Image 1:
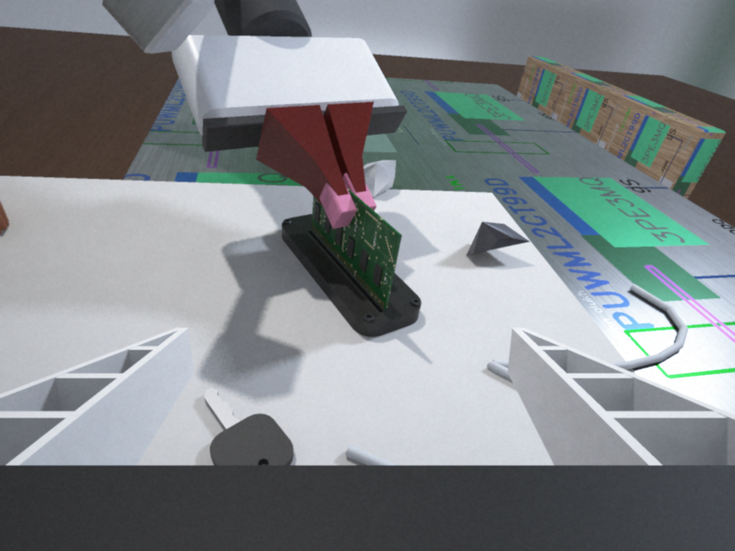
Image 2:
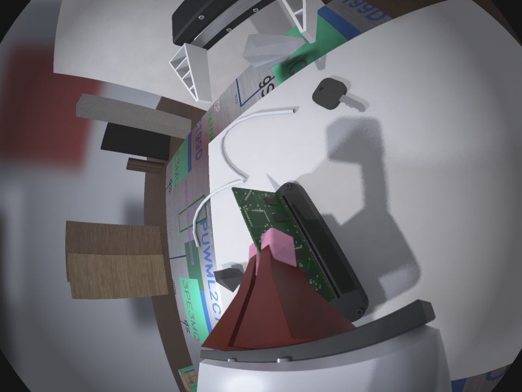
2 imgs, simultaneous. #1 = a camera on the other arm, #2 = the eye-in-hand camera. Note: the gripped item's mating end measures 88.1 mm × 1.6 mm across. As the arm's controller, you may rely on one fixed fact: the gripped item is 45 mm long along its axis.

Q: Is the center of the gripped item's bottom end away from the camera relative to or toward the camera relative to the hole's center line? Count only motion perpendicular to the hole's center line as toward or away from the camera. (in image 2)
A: Away

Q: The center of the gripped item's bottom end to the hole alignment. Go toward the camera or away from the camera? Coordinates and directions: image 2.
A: Toward

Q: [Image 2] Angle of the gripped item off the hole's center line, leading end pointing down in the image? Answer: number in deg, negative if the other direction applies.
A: 0

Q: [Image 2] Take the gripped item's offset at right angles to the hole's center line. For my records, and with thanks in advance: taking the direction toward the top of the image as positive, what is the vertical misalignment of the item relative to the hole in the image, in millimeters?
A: +1.8 mm

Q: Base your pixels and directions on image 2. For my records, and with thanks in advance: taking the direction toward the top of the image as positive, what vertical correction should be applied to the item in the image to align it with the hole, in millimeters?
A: -1.8 mm

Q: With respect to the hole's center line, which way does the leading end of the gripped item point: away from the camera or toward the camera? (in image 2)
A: Toward
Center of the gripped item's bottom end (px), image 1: (344, 264)
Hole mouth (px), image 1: (341, 266)
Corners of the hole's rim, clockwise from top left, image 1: (308, 232), (311, 231), (381, 309), (378, 310)
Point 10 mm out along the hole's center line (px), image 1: (342, 252)
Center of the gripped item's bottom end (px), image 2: (305, 242)
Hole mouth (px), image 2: (310, 243)
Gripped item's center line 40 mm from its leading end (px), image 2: (264, 249)
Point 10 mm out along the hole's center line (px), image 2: (302, 245)
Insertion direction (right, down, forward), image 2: [0.71, 0.09, 0.70]
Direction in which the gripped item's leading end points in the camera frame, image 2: [0.73, 0.08, 0.68]
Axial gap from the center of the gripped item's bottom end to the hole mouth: 3.1 mm
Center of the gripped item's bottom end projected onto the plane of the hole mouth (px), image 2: (307, 241)
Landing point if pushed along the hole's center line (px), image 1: (344, 268)
